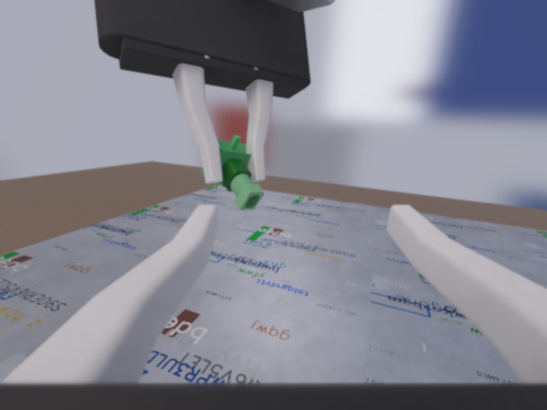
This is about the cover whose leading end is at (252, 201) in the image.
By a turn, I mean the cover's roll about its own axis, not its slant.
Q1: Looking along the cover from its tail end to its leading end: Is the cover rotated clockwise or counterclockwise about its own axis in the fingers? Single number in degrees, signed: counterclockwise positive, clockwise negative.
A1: 9
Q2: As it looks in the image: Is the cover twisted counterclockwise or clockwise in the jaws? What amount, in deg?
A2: 9° clockwise
